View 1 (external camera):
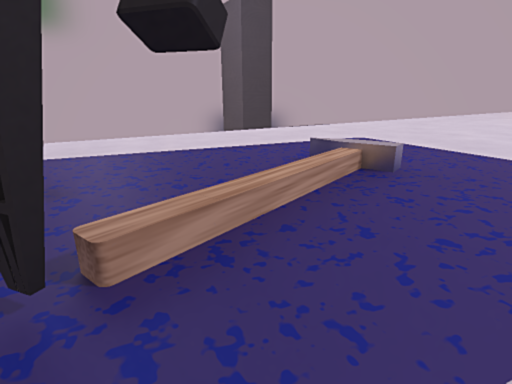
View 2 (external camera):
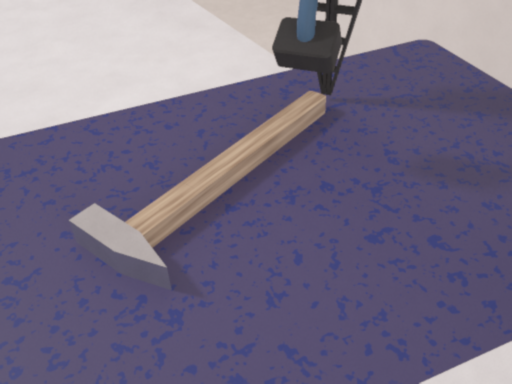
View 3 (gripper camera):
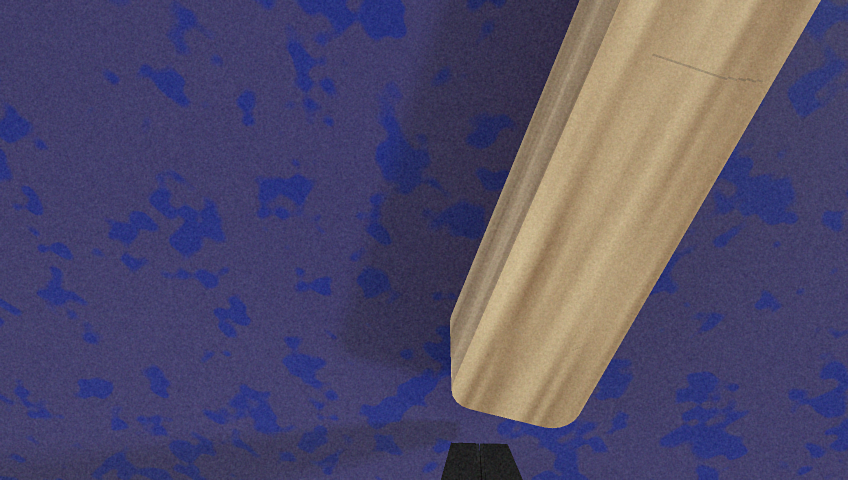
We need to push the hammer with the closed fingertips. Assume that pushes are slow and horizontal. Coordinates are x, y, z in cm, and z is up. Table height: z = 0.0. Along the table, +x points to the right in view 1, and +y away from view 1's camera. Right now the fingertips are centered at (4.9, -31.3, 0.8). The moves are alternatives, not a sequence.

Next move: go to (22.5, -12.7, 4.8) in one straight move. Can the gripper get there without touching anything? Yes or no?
No

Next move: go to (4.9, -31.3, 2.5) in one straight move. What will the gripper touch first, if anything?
Nothing

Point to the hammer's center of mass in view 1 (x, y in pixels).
(350, 156)

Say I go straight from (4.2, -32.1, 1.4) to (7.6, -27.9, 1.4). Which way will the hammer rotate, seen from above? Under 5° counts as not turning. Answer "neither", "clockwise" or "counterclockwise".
neither

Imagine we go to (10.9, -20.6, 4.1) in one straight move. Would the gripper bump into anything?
Yes.

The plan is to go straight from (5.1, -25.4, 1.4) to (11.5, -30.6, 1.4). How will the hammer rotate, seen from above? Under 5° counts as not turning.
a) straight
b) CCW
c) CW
b

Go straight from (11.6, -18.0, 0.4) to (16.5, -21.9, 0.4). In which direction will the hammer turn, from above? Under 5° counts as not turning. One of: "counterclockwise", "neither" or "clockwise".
counterclockwise

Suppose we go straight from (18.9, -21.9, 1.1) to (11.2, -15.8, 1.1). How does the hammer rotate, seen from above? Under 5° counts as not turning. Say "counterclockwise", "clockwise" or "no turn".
clockwise

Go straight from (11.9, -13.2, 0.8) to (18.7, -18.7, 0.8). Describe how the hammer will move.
It slides, and turns counterclockwise by about 30° (seen from above).
